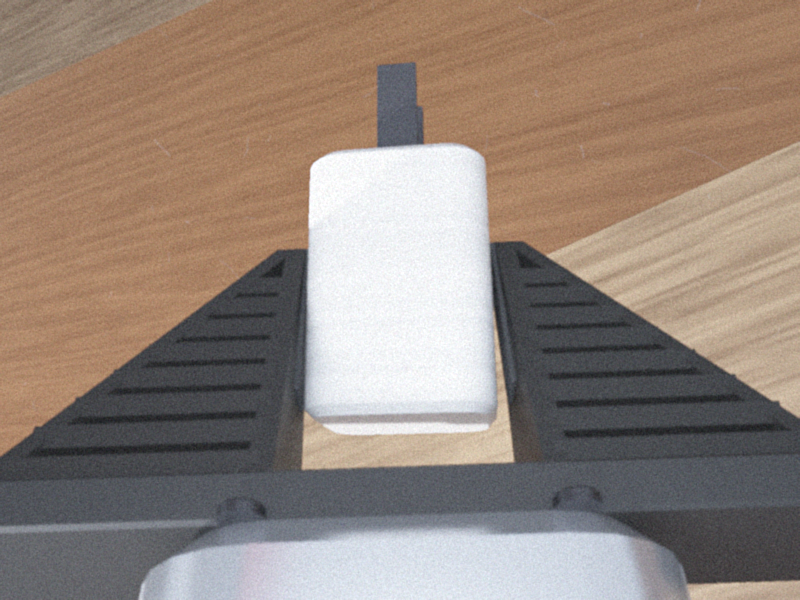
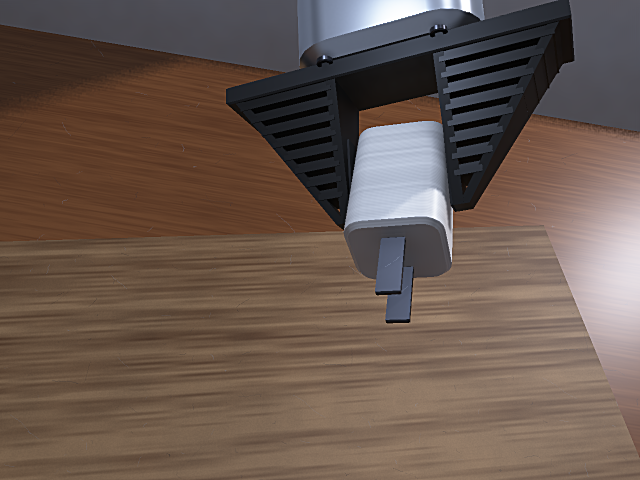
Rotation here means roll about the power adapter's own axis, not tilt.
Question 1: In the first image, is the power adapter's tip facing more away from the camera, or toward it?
away

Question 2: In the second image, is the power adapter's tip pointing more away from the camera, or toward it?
toward

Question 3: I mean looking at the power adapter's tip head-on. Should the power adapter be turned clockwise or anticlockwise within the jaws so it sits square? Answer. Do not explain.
anticlockwise

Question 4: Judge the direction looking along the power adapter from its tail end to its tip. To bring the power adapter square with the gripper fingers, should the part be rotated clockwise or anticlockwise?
clockwise
